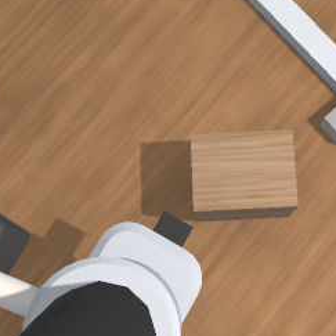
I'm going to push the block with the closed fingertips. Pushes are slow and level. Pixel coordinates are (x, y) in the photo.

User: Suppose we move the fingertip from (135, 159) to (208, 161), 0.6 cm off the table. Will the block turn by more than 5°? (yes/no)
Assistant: yes
